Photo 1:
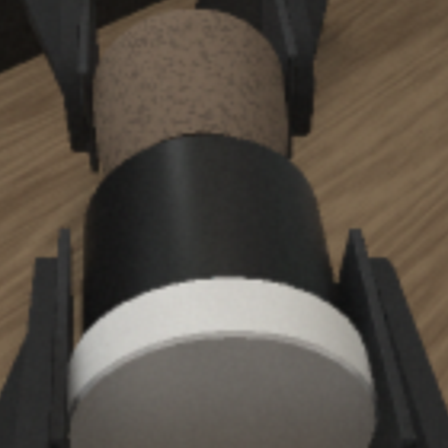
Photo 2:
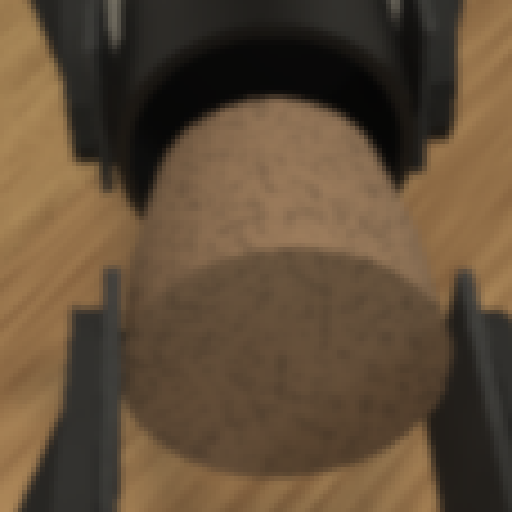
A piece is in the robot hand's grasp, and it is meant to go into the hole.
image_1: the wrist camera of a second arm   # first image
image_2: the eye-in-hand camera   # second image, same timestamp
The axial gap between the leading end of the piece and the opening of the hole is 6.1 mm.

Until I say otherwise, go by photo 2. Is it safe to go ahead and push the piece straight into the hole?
Yes. It's lined up and straight, so slide it straight in.
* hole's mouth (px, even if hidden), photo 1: (200, 229)
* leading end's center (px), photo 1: (197, 199)
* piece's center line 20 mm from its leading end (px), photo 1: (188, 111)
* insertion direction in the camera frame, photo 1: [0.00, 0.73, -0.68]
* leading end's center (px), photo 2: (268, 193)
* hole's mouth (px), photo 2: (265, 155)
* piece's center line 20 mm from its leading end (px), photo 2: (281, 338)
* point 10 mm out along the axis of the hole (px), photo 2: (270, 219)
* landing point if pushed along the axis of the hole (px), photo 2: (265, 155)
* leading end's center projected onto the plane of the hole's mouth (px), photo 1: (200, 229)
